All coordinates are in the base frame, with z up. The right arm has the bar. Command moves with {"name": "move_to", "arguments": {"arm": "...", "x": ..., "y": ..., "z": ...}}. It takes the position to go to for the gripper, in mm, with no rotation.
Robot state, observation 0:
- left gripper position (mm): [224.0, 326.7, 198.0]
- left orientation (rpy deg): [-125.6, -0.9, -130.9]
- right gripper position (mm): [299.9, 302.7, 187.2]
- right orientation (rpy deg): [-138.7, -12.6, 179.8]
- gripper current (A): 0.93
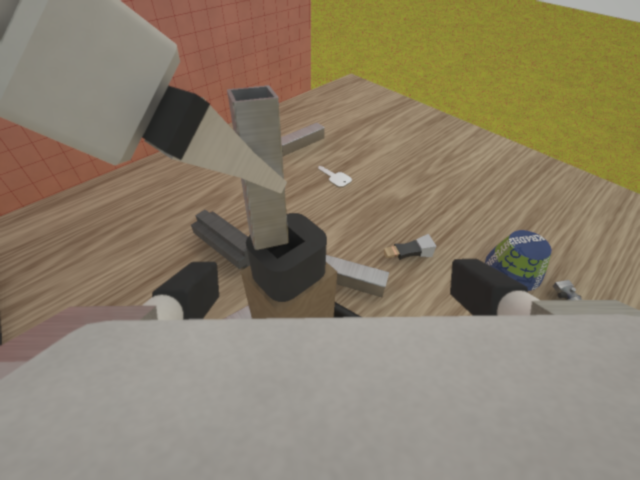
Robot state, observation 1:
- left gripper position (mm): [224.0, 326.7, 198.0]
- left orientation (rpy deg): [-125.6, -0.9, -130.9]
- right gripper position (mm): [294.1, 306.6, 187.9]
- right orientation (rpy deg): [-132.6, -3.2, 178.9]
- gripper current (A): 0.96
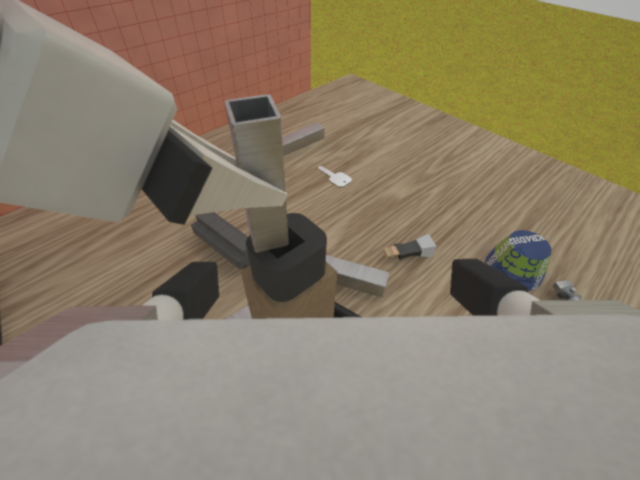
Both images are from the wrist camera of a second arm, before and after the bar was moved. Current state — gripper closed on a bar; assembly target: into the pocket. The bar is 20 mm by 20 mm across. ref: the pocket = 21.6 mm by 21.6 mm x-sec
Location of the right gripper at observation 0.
[299.9, 302.7, 187.2]

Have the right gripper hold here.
{"name": "move_to", "arguments": {"arm": "right", "x": 294.1, "y": 306.6, "z": 187.9}}

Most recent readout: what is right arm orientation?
[-132.6, -3.2, 178.9]
